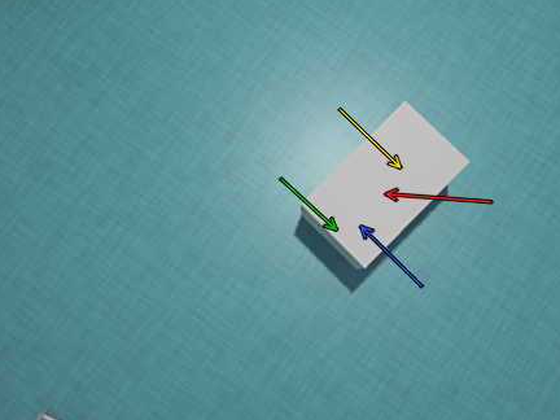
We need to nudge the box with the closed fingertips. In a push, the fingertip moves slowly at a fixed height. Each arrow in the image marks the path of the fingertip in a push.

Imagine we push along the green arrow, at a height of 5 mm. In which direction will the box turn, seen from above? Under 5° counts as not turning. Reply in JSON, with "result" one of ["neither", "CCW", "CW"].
{"result": "CCW"}
